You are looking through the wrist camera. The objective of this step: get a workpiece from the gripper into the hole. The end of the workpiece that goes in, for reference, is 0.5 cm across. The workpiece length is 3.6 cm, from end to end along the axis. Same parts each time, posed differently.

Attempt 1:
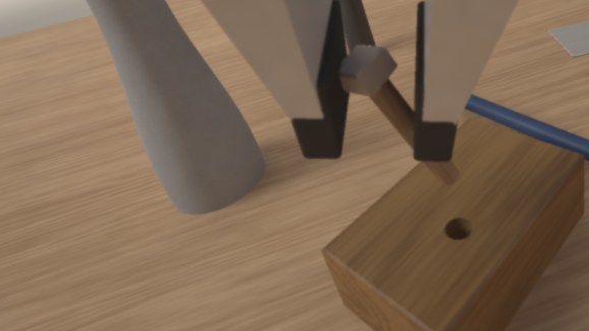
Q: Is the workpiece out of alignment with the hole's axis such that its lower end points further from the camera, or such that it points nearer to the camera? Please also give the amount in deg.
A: 7° further

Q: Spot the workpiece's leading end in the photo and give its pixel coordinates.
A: (449, 176)

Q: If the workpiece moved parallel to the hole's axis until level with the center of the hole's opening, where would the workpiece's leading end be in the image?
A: (456, 215)

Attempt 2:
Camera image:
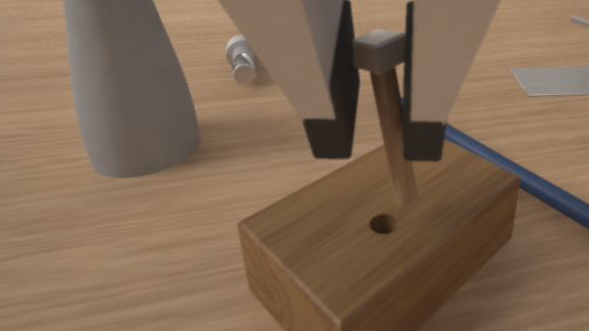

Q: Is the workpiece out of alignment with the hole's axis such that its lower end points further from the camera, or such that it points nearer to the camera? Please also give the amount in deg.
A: 2° nearer

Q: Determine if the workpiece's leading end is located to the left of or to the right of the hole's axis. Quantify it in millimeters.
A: 4.9 mm right

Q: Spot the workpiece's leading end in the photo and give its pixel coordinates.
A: (406, 198)

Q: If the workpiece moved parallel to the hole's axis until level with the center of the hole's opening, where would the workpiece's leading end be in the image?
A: (406, 224)

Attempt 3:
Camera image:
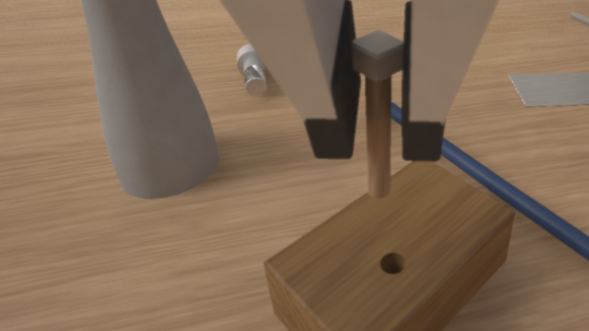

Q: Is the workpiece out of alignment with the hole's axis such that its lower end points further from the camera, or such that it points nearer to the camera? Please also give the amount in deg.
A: 2° further

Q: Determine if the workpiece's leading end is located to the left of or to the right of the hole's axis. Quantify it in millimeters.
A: 3.0 mm left

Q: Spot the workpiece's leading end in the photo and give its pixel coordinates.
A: (379, 189)

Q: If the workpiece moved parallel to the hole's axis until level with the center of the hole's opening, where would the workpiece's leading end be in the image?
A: (380, 267)
